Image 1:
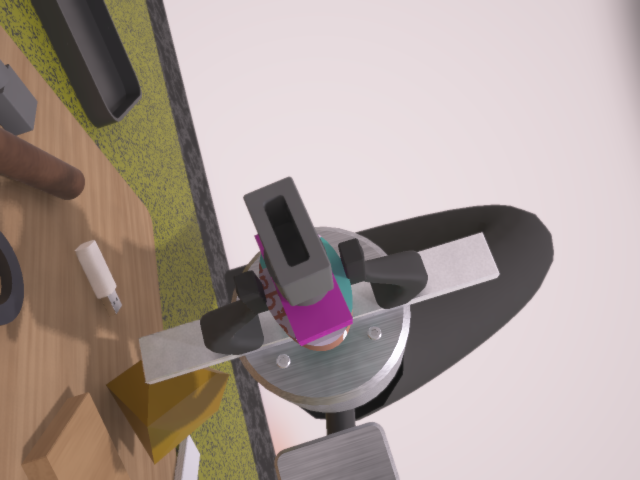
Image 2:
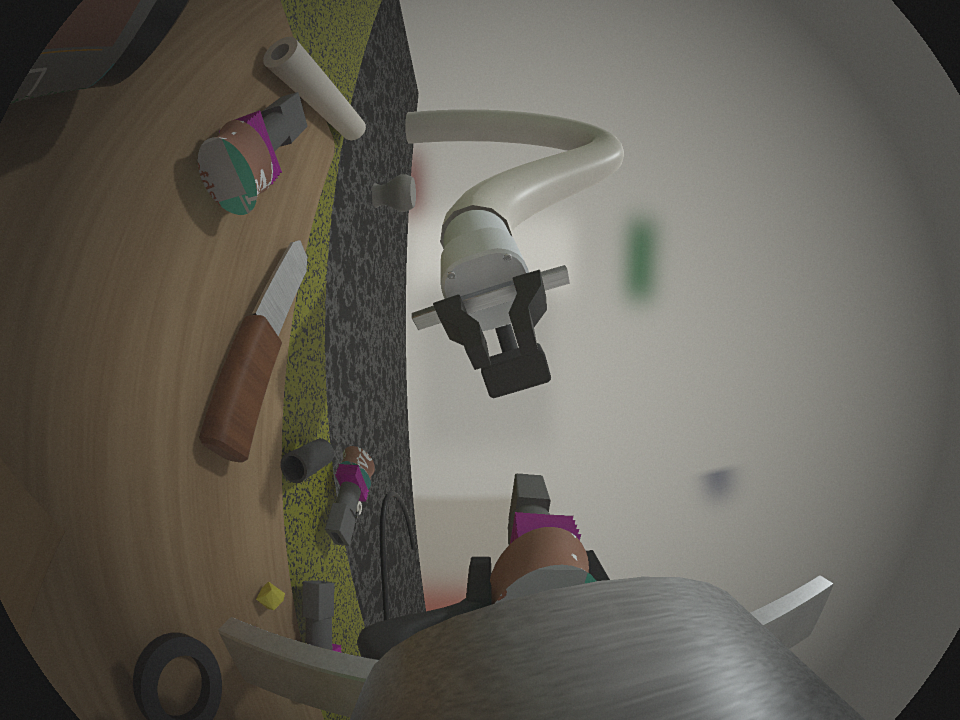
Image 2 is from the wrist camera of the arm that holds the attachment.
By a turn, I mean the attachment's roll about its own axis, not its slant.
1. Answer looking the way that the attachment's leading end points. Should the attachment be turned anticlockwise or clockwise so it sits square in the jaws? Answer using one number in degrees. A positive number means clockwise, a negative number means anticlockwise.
-7
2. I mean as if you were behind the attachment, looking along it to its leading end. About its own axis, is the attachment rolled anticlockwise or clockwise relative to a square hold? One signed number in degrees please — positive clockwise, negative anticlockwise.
7
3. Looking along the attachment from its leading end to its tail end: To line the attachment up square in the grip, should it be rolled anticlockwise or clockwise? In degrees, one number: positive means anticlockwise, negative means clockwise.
-7
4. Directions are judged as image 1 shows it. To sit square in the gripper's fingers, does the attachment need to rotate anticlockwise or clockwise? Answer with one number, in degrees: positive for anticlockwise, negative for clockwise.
-7
